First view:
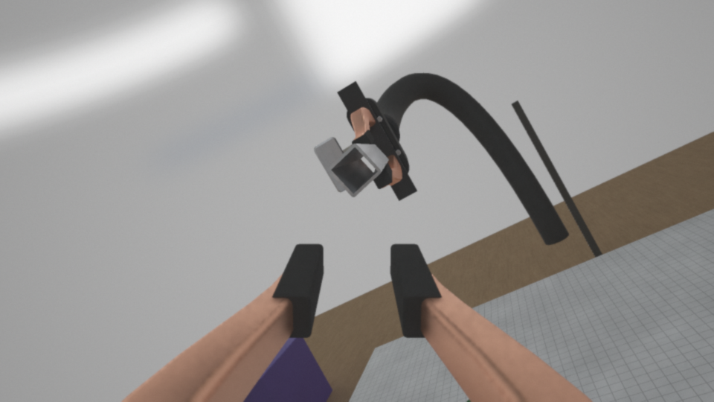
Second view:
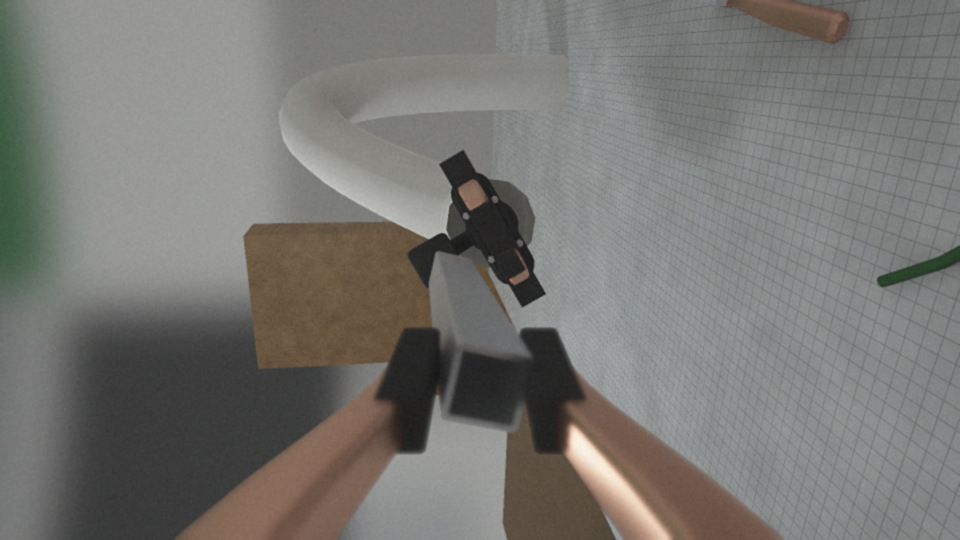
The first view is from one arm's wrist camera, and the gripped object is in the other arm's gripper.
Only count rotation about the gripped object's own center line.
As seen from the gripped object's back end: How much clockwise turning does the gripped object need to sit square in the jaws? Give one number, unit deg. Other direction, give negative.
-13
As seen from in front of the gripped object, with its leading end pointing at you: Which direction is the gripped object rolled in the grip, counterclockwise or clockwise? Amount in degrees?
Counterclockwise, 13°
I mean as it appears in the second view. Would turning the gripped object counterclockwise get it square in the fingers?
Yes
